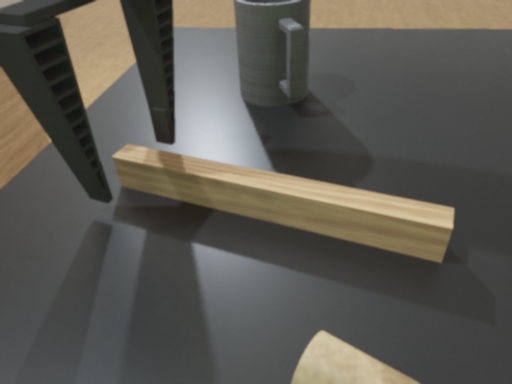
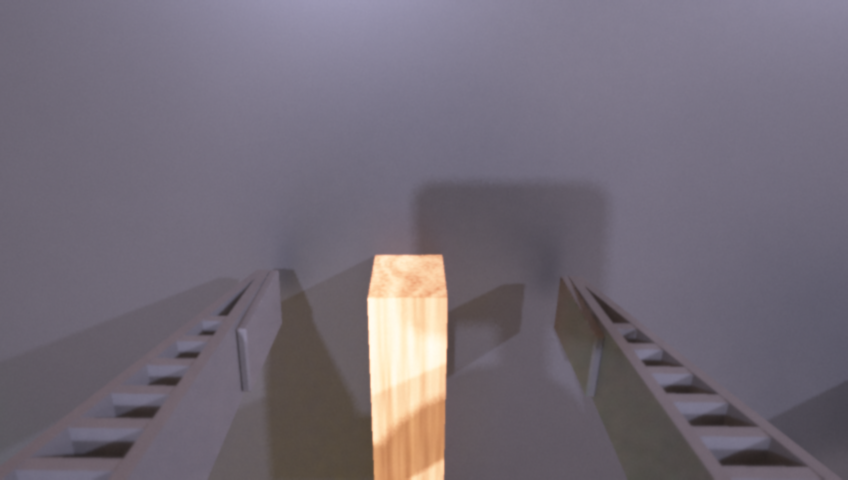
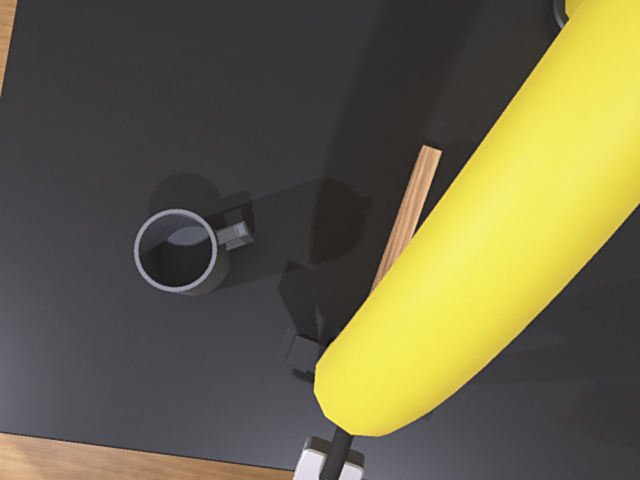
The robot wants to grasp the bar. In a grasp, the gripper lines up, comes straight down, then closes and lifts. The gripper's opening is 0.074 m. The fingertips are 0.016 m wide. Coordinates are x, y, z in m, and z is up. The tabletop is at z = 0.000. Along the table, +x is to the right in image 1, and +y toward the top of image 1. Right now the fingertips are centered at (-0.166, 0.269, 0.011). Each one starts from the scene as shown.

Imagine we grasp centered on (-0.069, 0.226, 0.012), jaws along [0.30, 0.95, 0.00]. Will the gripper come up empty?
No.

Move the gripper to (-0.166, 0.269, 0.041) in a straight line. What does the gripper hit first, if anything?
Nothing

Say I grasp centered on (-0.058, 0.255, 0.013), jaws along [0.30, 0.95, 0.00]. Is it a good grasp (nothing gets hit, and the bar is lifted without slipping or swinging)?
No.

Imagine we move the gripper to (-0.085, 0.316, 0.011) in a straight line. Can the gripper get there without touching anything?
No.

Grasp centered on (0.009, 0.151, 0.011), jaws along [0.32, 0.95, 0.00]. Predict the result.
A finger hits the bar on the way in.

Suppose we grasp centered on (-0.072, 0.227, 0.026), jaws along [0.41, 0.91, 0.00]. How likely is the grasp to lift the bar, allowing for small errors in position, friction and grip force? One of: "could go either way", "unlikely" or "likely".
could go either way
